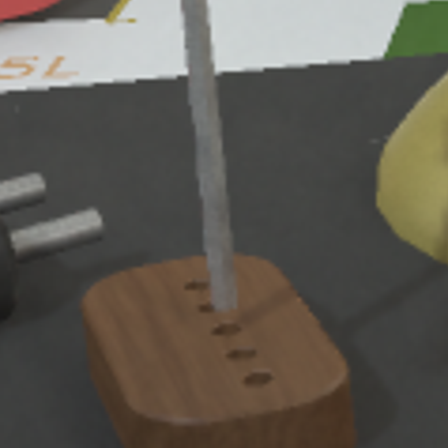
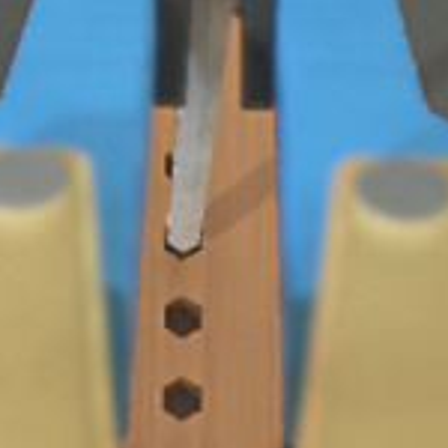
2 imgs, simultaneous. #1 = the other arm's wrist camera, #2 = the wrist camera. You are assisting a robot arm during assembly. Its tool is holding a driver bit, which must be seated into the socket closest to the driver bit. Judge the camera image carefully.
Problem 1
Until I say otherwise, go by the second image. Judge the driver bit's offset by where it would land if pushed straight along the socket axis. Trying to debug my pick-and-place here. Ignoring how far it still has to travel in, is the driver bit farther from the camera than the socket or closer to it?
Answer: Closer
